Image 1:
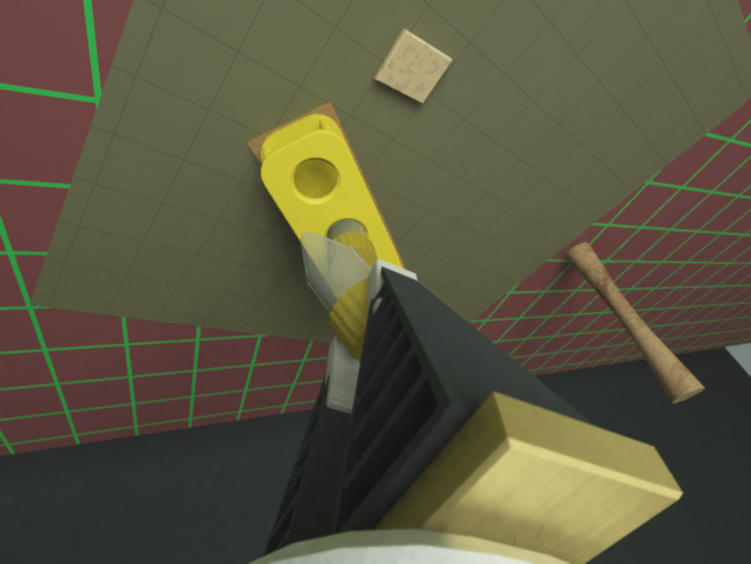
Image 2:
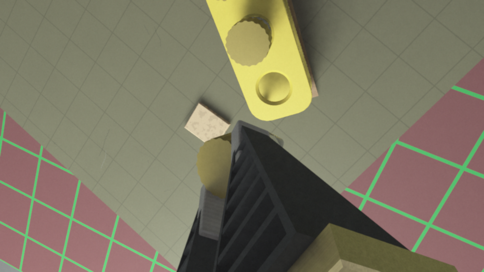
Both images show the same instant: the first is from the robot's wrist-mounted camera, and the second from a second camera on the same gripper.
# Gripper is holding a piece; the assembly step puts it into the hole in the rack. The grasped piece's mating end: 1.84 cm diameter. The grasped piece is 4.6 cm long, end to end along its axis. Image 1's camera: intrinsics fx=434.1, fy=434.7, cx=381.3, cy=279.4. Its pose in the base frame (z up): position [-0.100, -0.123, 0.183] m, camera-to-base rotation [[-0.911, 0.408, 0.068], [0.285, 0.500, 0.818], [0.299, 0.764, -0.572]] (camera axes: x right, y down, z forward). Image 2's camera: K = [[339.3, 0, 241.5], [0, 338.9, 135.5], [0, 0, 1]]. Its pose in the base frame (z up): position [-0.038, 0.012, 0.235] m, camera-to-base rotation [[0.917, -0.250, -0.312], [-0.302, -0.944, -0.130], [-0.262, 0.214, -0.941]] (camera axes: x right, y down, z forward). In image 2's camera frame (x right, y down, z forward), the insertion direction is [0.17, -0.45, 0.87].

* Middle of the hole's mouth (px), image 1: (315, 181)
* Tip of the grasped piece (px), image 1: (306, 236)
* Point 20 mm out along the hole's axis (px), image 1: (320, 202)
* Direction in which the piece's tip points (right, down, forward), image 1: [-0.58, -0.65, 0.49]
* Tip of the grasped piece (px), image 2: (279, 142)
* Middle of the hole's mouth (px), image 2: (273, 88)
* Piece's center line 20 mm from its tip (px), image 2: (257, 152)
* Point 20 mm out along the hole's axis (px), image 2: (270, 100)
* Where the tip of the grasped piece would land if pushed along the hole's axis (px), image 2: (286, 99)
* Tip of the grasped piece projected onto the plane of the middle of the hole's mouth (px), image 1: (295, 168)

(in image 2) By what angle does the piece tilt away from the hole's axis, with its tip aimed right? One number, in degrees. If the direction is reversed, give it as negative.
25

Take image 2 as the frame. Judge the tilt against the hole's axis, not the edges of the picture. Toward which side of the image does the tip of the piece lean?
Right

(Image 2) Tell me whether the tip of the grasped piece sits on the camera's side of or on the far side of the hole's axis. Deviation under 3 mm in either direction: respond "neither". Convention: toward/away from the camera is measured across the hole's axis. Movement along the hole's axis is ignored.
Far side

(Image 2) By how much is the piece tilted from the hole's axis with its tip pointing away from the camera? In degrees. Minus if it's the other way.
9

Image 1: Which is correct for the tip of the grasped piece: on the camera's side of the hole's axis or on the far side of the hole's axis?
Camera's side

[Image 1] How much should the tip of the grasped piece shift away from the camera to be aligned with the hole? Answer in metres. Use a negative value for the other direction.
0.0074

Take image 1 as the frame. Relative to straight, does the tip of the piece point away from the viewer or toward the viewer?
toward

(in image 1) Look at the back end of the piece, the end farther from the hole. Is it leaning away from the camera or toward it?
Away
